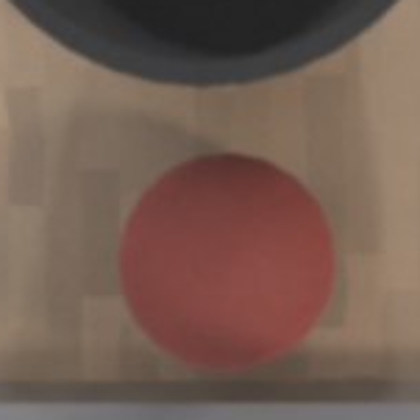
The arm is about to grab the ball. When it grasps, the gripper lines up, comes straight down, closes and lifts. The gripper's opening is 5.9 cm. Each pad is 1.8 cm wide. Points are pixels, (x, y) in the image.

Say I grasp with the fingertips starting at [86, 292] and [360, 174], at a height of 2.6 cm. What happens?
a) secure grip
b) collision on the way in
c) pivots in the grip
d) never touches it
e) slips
a
